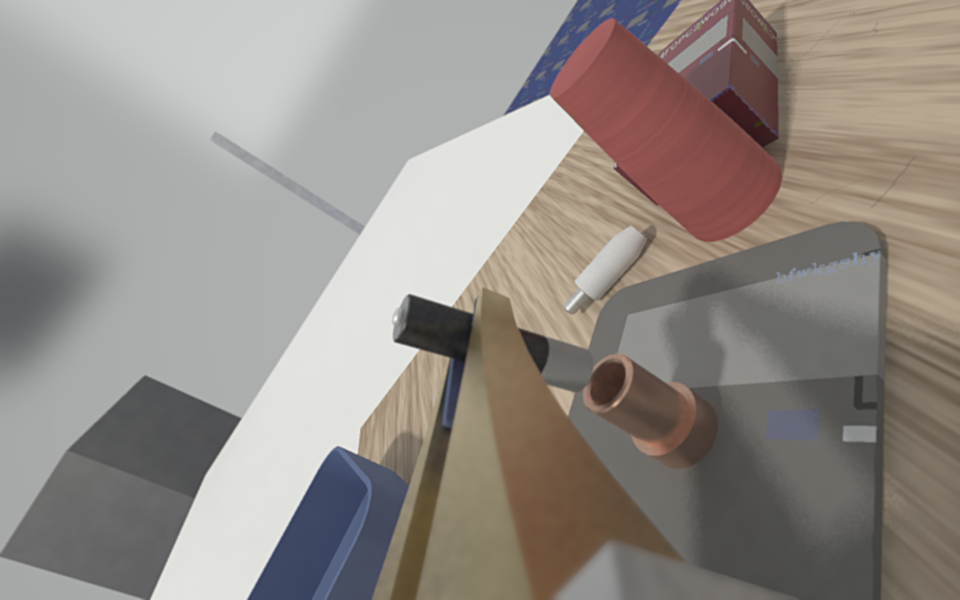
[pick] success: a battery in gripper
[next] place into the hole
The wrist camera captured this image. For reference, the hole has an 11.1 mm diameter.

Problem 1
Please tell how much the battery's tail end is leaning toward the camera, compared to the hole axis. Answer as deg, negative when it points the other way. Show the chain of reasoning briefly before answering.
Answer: If it were straight, the battery would be seen about 56° from end-on
It's seen about 58° from end-on
Its tail end leans 58 - 56 = 2° away from the camera, so its tip points toward the camera
Final answer: -2

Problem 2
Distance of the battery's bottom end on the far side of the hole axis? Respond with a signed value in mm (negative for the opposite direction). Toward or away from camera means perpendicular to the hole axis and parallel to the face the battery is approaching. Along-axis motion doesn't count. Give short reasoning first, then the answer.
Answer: Tip at [580, 370], hole at [605, 381]
Gap along the axis ≈ 6.1 mm
Pushed straight in, it lands at [599, 382]
Its miss has a component of 4.9 px away from the camera
Scale that way ≈ 2.64 px/mm
Offset = 4.9 / 2.64 = 1.9 mm
Final answer: 1.9

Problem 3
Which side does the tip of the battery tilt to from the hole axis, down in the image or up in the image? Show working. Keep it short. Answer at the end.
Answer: Tip at [580, 370]
30 mm back along its center line: [462, 335]
If it were straight, that would be at [478, 305]
The difference has a component of 33.9 px down in the image
At about 4.71 px/mm, that's 33.9 / 4.71 = 7.2 mm
Its tail end leans asin(7.2 / 30) = 14° that way, so its tip points up in the image
Final answer: Up

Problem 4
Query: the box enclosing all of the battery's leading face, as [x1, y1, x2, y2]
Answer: [568, 349, 594, 392]

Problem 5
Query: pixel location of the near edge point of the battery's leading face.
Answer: [591, 377]

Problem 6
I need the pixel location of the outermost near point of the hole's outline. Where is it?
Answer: [618, 390]

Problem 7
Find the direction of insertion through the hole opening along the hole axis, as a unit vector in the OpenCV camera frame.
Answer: [0.79, 0.51, 0.34]

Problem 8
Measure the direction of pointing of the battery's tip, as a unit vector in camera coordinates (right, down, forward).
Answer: [0.90, 0.29, 0.32]

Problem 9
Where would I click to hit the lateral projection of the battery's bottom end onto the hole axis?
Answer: [586, 369]
